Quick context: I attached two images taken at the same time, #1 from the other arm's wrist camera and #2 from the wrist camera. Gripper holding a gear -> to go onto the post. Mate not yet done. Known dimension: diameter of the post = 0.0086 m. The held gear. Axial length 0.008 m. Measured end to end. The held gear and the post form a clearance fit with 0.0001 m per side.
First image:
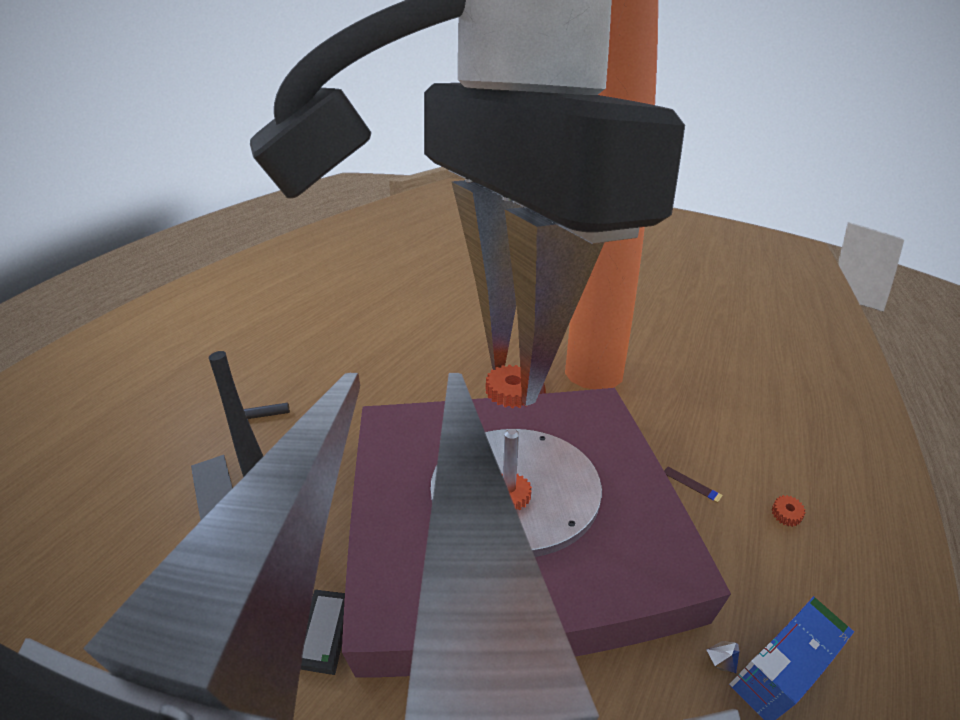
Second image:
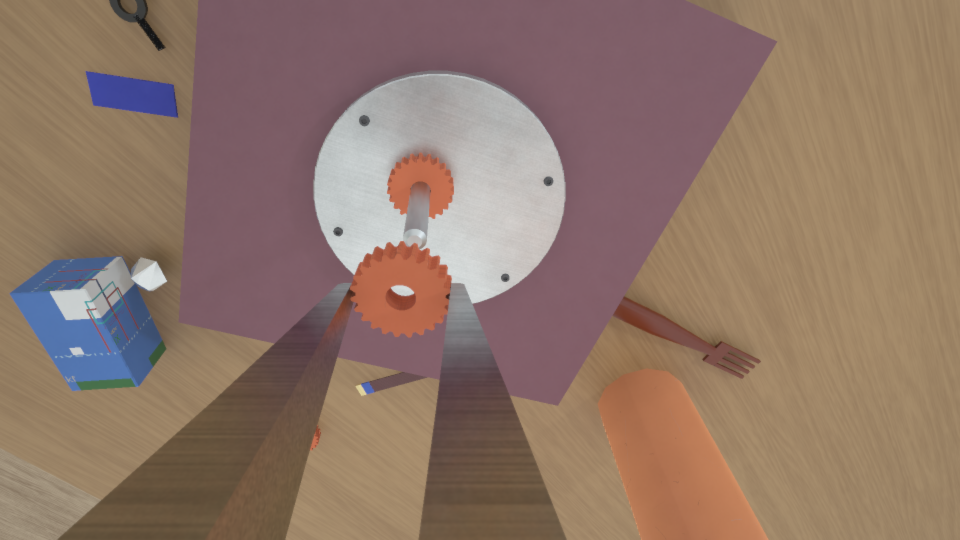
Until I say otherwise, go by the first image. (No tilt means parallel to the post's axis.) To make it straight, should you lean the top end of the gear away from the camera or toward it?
away
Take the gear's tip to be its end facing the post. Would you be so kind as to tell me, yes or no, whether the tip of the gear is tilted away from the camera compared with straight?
Yes
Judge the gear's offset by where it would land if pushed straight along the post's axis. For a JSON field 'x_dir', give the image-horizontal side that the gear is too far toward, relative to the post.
left
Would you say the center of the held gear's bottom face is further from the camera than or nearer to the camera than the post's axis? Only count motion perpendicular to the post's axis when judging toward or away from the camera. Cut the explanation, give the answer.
nearer
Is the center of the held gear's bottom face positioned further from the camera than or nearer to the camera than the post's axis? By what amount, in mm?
nearer, 2.0 mm
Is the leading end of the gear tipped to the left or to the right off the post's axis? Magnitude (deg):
left, 2°
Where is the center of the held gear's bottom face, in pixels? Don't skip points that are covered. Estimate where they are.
x=512, y=391
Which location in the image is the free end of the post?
x=511, y=431
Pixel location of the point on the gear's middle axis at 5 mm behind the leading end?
x=512, y=383
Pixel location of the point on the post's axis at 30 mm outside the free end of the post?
x=513, y=389
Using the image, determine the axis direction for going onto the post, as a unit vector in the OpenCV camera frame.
[0.00, 0.86, 0.51]
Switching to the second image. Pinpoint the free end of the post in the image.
x=414, y=241
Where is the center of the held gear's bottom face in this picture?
x=404, y=283
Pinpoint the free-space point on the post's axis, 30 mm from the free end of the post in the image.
x=409, y=288
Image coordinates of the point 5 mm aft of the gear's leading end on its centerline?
x=402, y=293
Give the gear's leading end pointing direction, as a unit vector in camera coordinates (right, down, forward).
[0.00, -0.52, 0.85]
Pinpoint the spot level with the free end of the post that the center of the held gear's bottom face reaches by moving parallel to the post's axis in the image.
x=410, y=237
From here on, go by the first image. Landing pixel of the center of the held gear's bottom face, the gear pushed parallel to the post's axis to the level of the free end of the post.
x=510, y=433
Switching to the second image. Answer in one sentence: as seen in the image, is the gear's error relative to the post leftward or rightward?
Its error is leftward.
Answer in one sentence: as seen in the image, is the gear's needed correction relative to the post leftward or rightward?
Its needed correction is rightward.
